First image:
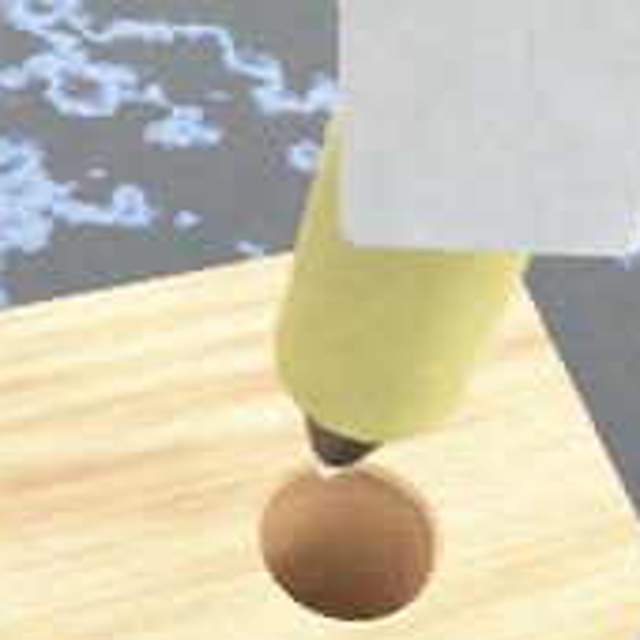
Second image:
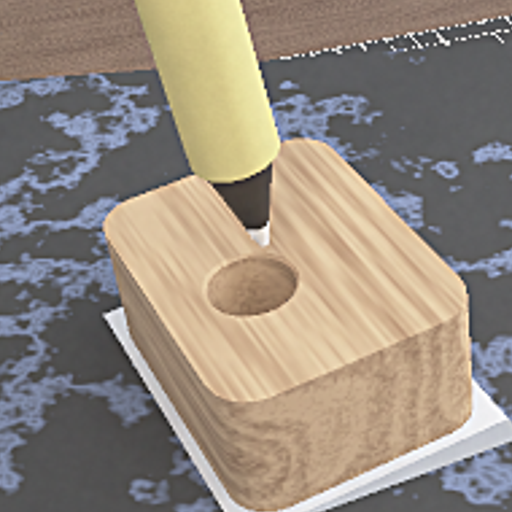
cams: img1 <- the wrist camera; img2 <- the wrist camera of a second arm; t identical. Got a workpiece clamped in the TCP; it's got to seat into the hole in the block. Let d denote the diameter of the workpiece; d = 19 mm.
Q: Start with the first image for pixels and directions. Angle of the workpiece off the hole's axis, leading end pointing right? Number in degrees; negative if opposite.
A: -2
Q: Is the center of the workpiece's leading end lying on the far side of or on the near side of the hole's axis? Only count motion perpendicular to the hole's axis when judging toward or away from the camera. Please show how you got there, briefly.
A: The first image: leading end at x=327, y=470, hole at x=349, y=539
The second image: leading end at x=263, y=244, hole at x=250, y=283
Let g be the gap along the axis, d the offset away from the first image's camera, and s the offset to the right in the first image
s ≈ -4.4 mm
In the first image it looks 6.3 mm out along the axis: 0.53 g + 0.85 d + 0.02 s = 6.3
In the second image it looks 7.8 mm out along the axis: 0.77 g - 0.19 d - 0.61 s = 7.8
Solving: g = 7.4 mm, d = 2.9 mm
Final answer: Far side
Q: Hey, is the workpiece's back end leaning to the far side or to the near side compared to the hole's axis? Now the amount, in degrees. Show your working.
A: If it were straight, the workpiece would be seen about 34° from end-on
It's seen about 28° from end-on
Its back end leans 34 - 28 = 6° to the near side, so its leading end points to the far side
Final answer: Near side, 6 deg
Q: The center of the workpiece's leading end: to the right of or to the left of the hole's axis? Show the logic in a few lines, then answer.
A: Leading end at x=327, y=470, hole at x=349, y=539
Gap along the axis ≈ 7.4 mm
Pushed straight in, it lands at x=316, y=506
Its miss has a component of 40.5 px left
Scale that way ≈ 9.12 px/mm
Offset = 40.5 / 9.12 = 4.4 mm
Final answer: Left
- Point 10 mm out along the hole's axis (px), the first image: x=364, y=491
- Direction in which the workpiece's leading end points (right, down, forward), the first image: [-0.21, 0.30, 0.93]
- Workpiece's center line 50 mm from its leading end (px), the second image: x=203, y=51
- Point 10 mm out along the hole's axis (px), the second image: x=244, y=247
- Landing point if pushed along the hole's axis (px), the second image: x=267, y=270
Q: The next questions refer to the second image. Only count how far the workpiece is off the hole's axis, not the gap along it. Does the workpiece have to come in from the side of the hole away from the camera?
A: Yes
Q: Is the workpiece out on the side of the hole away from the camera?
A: Yes
